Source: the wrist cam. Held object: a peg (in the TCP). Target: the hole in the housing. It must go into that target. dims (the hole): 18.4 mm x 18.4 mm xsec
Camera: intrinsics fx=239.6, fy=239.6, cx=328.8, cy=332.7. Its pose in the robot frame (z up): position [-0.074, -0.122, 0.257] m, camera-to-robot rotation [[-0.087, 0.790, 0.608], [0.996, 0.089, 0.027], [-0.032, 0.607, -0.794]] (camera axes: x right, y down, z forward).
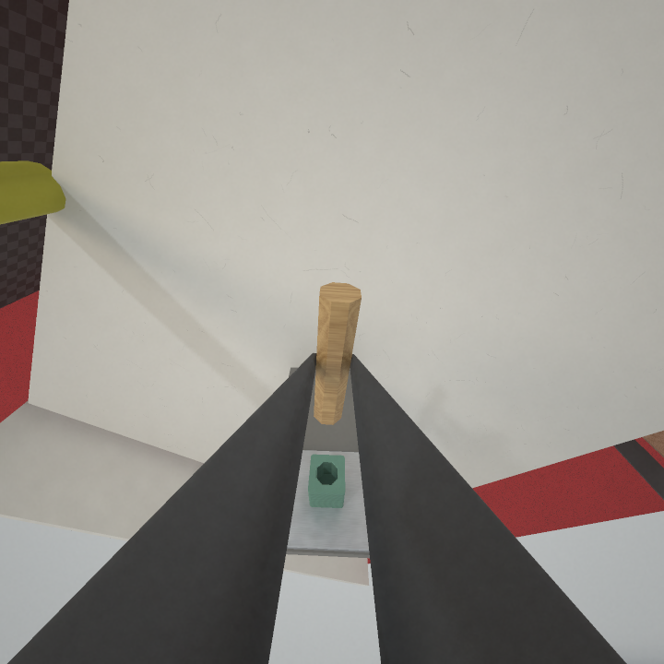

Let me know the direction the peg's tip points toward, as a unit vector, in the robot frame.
[1.00, 0.02, 0.00]
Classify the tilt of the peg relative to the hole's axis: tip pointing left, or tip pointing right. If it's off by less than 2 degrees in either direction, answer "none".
left
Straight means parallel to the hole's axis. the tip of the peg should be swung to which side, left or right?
right
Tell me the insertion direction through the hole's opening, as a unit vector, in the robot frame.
[1.00, 0.08, 0.00]
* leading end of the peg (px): (327, 412)
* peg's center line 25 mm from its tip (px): (330, 386)
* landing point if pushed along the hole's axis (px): (327, 472)
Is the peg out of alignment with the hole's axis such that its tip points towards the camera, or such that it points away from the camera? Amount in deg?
0 degrees
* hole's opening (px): (327, 472)
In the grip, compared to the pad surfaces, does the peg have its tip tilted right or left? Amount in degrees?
3 degrees left
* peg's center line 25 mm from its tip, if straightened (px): (328, 386)
